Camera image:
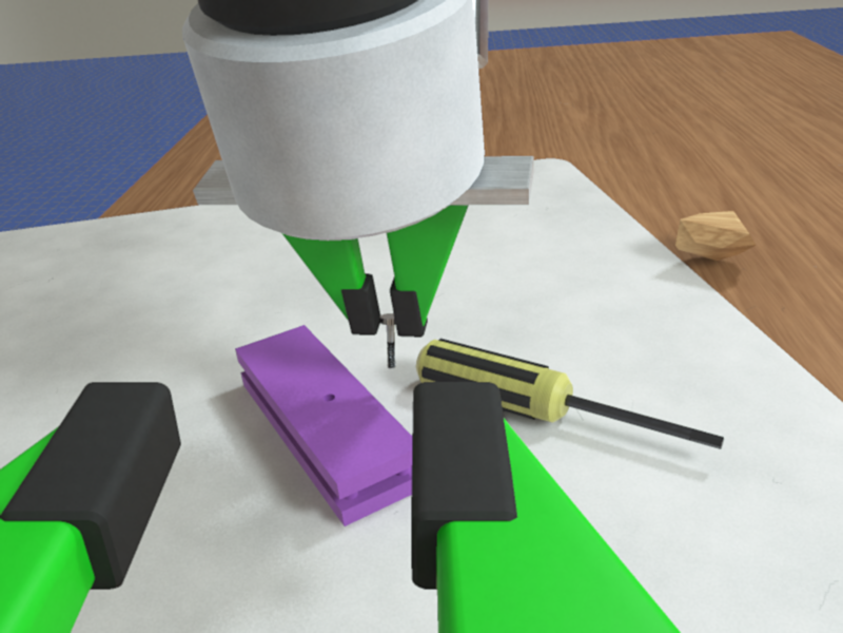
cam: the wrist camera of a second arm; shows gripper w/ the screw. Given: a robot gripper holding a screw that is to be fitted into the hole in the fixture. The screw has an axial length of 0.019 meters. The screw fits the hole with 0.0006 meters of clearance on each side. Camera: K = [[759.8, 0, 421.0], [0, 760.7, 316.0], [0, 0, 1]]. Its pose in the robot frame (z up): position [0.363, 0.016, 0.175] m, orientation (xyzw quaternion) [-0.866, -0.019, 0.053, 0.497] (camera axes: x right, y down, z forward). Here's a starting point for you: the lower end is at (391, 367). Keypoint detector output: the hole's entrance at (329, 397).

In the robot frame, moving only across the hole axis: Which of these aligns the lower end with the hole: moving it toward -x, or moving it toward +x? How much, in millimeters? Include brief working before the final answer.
Move to the right ≈ -23.0 mm, along [0.97, 0.23, 0.00]
Move further from the camera ≈ 0.1 mm, along [-0.23, 0.97, 0.00]
x: -23.0 × 0.97 + 0.1 × -0.23 = -22.3 mm
=> -x, 22.3 mm

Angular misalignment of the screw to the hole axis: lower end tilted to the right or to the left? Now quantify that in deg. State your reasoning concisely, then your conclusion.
Lower end at (391, 367)
10 mm back along its center line: (390, 340)
If it were straight, that would be at (388, 343)
The difference has a component of 2.7 px to the right
At about 2.9 px/mm, that's 2.7 / 2.9 = 0.9 mm
Its rear end leans asin(0.9 / 10) = 5° that way, so its lower end points to the left
=> Left, 5°

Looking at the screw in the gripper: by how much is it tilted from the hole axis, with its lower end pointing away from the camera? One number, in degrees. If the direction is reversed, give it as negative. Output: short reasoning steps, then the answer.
If it were straight, the screw would be seen about 56° from end-on
It's seen about 70° from end-on
Its rear end leans 70 - 56 = 14° further from the camera, so its lower end points nearer to the camera
=> -14

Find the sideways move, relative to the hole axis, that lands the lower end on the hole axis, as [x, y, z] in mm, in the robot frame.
[-22.4, -5.2, 0.0]

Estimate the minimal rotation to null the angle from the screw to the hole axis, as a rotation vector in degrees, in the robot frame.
[14, -2, 0]

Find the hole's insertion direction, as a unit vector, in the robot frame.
[0.00, 0.00, -1.00]

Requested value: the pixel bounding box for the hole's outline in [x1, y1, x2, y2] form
[323, 394, 335, 401]

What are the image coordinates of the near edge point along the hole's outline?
(329, 401)

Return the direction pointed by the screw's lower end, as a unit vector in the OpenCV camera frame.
[0.01, 0.96, 0.29]

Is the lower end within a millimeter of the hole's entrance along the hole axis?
No

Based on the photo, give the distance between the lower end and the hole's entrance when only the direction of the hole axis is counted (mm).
9.0 mm

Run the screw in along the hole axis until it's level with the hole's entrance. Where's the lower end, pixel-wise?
(393, 388)

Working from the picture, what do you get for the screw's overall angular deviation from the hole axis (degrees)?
14°
